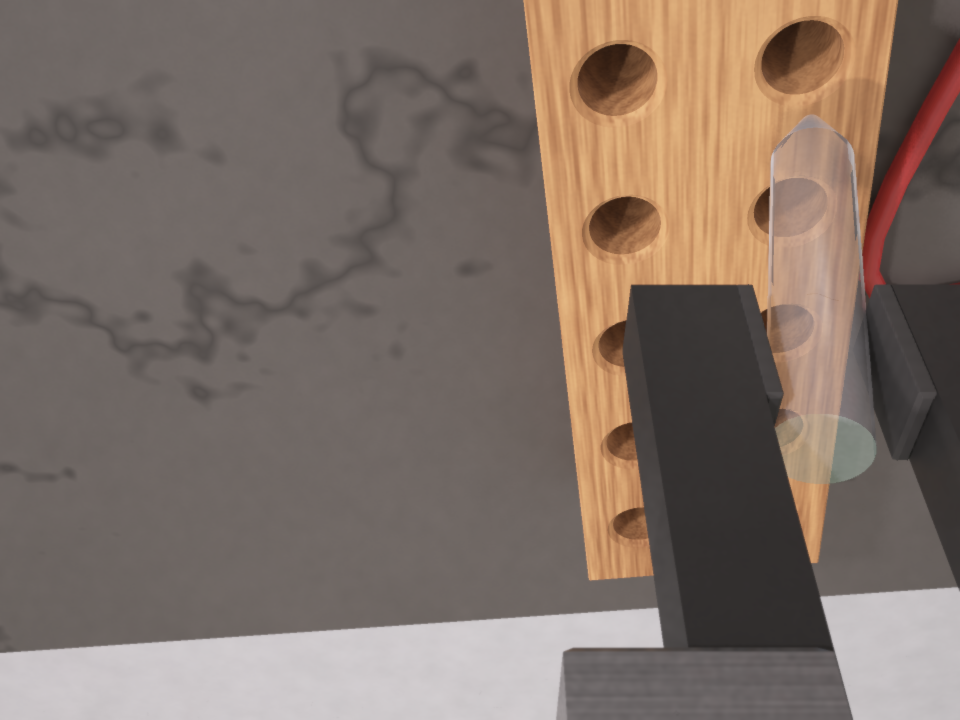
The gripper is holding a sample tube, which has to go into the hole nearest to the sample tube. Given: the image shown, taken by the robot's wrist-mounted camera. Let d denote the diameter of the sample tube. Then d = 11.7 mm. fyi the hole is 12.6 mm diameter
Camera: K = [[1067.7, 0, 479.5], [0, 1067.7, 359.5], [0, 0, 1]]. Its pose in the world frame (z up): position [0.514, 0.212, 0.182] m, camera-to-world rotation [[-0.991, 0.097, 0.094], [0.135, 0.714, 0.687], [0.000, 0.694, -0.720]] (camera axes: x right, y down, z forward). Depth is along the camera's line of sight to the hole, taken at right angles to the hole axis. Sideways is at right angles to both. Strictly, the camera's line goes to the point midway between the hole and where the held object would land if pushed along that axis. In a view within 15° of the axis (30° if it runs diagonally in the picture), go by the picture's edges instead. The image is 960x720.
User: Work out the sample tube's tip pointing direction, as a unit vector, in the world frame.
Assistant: [-0.20, 0.00, -0.98]

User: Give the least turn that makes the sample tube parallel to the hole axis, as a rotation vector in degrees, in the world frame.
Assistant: [0, -12, 0]

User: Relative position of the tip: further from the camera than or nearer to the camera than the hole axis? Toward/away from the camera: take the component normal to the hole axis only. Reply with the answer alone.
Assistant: further

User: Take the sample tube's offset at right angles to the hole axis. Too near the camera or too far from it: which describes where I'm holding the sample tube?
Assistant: Too far from it.

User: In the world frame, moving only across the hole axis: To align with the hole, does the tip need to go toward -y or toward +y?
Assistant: -y

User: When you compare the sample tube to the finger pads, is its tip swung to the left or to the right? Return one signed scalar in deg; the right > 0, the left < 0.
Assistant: 11.4

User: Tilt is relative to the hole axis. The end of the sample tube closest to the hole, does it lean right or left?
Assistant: It leans right.

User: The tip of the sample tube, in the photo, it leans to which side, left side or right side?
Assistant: right

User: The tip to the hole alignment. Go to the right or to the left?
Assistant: right
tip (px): [811, 122]
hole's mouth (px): [804, 62]
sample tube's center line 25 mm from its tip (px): [813, 222]
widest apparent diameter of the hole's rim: 88 px
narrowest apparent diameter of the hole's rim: 69 px
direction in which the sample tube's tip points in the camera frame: [0.20, -0.70, 0.69]
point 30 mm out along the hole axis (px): [853, 172]
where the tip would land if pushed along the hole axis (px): [798, 93]
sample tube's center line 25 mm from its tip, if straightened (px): [852, 221]
